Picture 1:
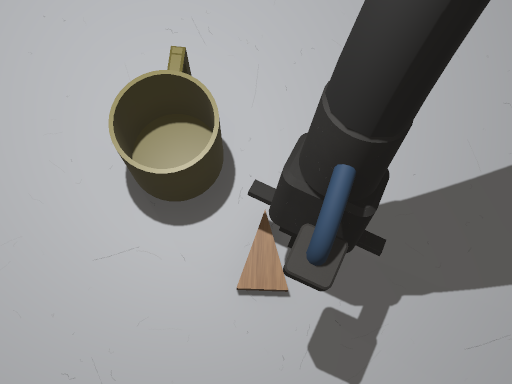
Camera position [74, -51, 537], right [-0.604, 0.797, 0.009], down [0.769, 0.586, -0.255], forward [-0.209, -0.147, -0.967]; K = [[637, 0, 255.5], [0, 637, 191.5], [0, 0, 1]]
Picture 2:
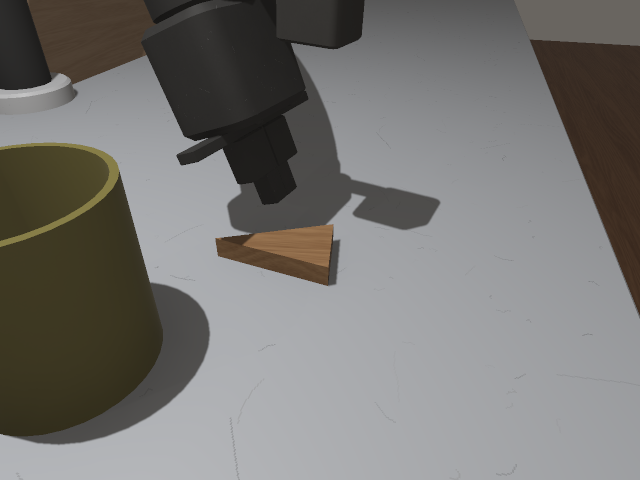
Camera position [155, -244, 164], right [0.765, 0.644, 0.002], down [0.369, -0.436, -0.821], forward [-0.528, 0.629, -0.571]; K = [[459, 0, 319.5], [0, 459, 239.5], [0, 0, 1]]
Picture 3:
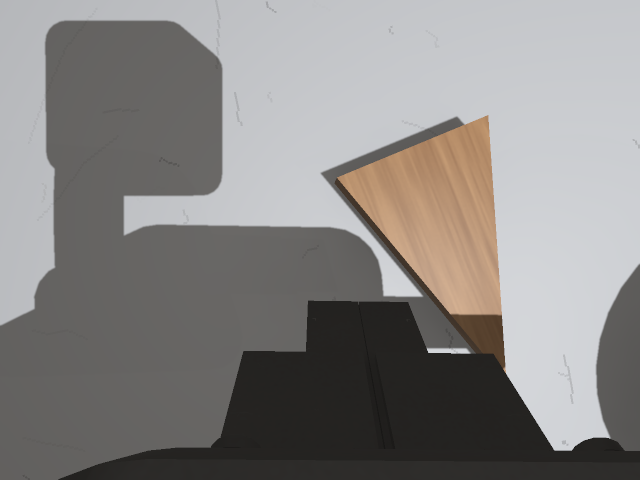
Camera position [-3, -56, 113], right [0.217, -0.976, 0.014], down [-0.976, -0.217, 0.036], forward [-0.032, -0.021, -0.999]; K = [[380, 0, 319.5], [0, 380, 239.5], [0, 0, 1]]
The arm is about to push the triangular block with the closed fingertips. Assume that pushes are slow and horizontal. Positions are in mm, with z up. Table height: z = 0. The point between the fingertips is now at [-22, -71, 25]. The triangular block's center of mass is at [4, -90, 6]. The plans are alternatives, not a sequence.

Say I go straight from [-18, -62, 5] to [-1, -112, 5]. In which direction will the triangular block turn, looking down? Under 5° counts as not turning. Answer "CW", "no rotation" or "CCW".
CCW

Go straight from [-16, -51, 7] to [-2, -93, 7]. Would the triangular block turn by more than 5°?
Yes.

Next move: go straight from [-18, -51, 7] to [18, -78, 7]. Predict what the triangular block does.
It slides, and turns clockwise by about 45° (seen from above).

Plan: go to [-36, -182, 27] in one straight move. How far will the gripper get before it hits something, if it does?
About 42 mm

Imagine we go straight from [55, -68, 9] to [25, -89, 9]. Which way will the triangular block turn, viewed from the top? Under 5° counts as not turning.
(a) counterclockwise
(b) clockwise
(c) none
b

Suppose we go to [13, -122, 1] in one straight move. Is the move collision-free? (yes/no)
no
